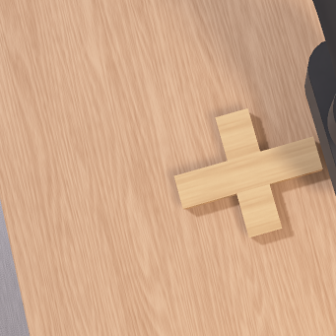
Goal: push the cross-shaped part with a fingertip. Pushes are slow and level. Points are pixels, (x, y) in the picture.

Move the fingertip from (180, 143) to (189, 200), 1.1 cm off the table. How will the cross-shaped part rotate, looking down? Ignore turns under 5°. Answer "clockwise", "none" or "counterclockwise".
counterclockwise
